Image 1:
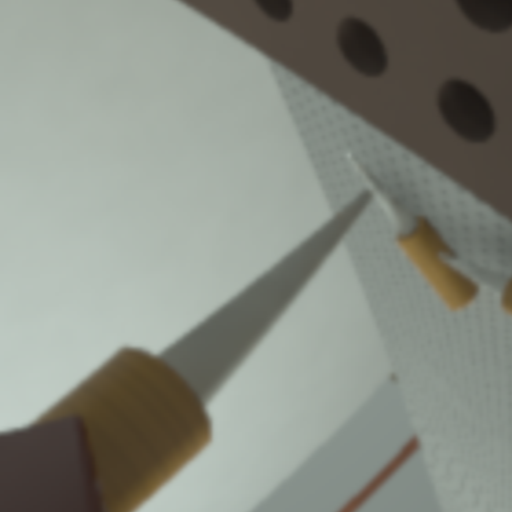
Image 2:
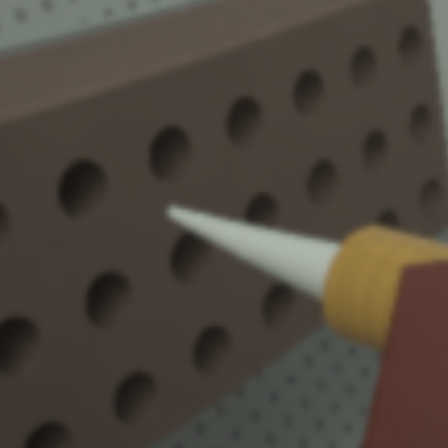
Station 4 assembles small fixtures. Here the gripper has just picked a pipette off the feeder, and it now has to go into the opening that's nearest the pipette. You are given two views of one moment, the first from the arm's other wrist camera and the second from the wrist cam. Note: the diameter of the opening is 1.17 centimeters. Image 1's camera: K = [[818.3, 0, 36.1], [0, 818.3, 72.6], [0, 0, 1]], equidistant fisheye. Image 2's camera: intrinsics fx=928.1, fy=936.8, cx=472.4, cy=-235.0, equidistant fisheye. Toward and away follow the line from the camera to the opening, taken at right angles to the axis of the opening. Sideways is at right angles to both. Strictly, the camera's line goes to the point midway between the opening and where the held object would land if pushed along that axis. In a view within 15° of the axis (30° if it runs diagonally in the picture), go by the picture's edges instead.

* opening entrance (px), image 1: (465, 111)
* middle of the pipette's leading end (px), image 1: (369, 194)
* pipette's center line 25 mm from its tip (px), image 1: (257, 308)
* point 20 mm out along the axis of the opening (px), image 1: (386, 182)
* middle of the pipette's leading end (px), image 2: (172, 212)
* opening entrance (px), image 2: (83, 190)
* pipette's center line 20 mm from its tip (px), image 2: (253, 245)
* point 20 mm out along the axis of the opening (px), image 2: (157, 211)
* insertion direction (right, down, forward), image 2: [-0.88, 0.13, 0.46]
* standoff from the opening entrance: 23.3 mm
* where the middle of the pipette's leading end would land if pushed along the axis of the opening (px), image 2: (85, 188)
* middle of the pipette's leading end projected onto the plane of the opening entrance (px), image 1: (463, 111)
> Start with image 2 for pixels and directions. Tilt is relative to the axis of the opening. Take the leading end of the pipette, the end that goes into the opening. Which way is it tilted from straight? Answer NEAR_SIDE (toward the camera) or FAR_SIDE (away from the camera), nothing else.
FAR_SIDE
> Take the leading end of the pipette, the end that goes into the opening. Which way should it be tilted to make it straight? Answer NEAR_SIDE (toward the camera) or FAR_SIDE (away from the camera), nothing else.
NEAR_SIDE
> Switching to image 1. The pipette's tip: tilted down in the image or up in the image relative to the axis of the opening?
up
